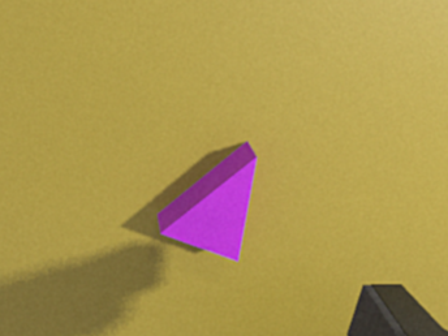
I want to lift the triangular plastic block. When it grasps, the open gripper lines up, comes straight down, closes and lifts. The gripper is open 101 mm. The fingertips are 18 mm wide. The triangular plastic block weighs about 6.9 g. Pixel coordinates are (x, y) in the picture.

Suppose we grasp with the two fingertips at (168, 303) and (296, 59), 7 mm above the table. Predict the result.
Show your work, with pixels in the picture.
Way in: clear.
The fingers overlap it by 5 mm from their tips.
Width at the pads: 38 mm
Once gripped, the pads press on it head-on.
Weight: about 6.9 g
Center of mass: (214, 209), 4 mm horizontally from the middle of where it's gripped
The pads can hold that.
Answer: It's held firmly, and lifts cleanly.
